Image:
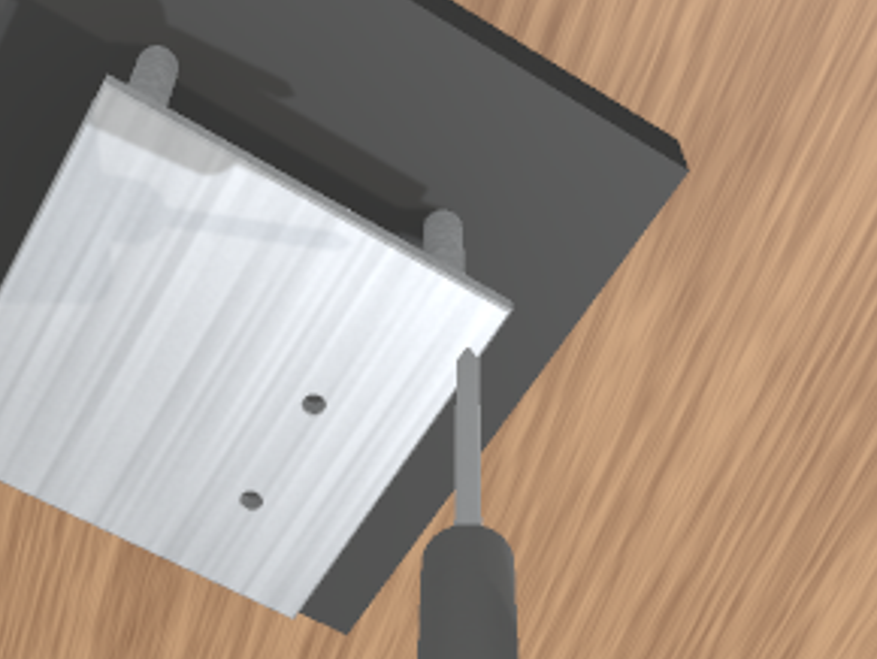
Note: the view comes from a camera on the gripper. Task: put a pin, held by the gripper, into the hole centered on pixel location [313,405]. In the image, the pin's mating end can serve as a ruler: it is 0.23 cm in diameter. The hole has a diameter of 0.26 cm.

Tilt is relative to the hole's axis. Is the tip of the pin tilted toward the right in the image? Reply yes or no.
yes

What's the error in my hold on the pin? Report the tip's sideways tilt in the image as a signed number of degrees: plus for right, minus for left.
2°

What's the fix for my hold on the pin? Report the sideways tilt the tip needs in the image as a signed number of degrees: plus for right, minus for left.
-2°

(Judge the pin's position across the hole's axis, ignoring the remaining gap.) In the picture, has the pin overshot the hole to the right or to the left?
It has overshot to the right.

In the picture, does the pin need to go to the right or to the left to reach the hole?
It needs to go to the left.

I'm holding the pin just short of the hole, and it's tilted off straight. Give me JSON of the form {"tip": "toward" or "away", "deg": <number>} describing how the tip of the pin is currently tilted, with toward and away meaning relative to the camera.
{"tip": "away", "deg": 3}

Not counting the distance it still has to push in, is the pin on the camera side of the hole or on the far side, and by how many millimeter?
On the camera side, 20 mm.

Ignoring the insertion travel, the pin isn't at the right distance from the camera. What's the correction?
Move it farther from the camera.

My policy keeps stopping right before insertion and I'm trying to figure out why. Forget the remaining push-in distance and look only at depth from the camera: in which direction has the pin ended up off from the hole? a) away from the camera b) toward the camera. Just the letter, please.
b
